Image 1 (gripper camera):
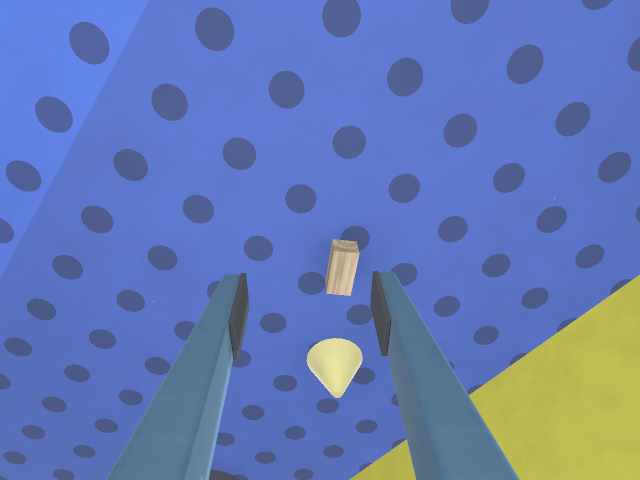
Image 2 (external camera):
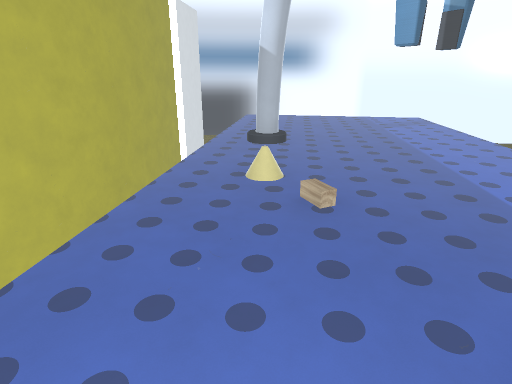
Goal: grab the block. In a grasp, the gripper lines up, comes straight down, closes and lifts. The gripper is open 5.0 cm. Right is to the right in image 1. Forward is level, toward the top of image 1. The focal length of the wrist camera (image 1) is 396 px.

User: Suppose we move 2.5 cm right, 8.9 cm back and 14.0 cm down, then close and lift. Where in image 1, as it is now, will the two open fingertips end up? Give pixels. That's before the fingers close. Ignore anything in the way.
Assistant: (310, 276) and (370, 275)

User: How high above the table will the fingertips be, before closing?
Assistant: 2.0 cm

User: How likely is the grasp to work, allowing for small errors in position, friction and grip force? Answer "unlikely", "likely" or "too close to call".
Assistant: too close to call

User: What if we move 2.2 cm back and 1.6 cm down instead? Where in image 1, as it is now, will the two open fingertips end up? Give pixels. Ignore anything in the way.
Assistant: (256, 307) and (363, 305)

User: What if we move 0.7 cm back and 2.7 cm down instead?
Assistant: (256, 268) and (362, 266)

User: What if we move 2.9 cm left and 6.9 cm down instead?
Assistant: (212, 216) and (302, 215)

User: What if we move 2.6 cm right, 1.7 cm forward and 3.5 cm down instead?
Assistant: (310, 213) and (418, 212)

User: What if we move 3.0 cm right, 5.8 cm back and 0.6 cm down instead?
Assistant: (321, 377) and (422, 375)

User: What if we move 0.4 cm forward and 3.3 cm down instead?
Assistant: (256, 241) and (362, 239)

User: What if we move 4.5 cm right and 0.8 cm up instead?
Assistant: (360, 300) and (487, 298)

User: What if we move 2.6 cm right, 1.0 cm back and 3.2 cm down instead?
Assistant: (312, 266) and (414, 264)
